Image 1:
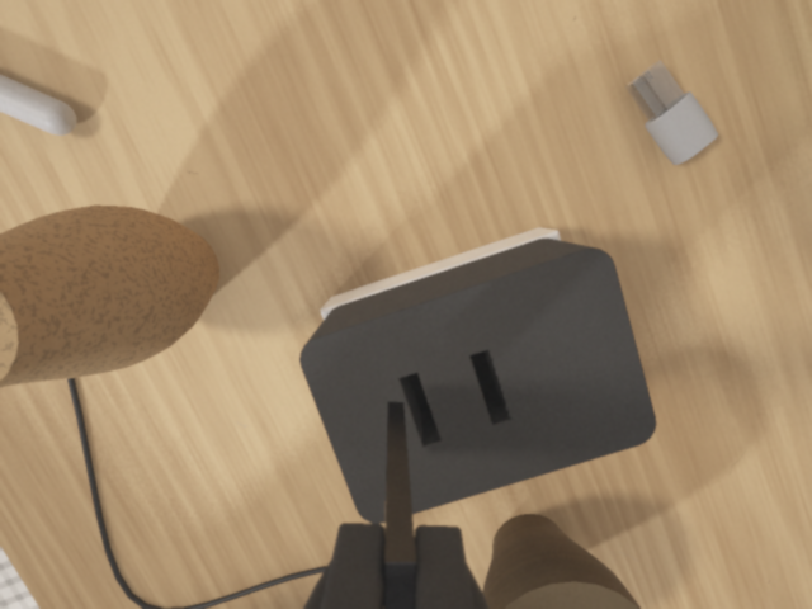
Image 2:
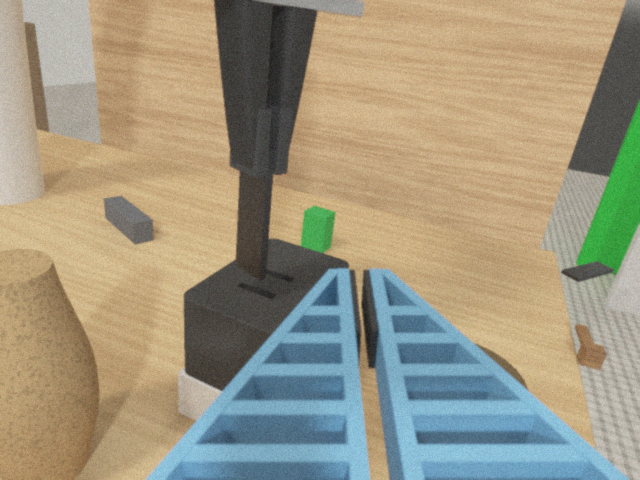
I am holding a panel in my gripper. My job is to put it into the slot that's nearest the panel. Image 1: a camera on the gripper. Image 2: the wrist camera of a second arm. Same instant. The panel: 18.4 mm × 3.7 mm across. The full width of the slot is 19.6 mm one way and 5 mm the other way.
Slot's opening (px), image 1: [420, 410]
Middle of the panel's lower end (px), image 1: [394, 439]
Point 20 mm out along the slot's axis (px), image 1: [422, 444]
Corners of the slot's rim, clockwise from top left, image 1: [399, 378], [417, 372], [441, 441], [423, 446]
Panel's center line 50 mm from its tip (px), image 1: [397, 582]
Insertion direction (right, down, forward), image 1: [0.01, -0.18, 0.98]
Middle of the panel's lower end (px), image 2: [250, 271]
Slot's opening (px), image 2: [256, 290]
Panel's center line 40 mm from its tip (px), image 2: [255, 188]
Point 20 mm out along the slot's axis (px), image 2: [259, 253]
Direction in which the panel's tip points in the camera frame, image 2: [-0.11, 0.92, 0.38]
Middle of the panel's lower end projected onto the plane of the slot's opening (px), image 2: [248, 296]
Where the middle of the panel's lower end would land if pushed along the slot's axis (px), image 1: [396, 417]
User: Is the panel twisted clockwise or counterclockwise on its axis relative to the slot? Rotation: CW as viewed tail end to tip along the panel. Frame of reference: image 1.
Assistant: Clockwise
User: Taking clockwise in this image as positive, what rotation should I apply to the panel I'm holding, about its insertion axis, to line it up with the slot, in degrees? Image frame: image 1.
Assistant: -20°
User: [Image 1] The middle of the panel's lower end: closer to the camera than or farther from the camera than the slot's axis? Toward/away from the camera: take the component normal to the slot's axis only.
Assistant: Farther
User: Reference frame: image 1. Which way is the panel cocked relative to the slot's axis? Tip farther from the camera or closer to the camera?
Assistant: Farther
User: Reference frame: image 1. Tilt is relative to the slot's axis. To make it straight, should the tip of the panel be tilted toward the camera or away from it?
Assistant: The tip should be tilted 2° toward the camera.
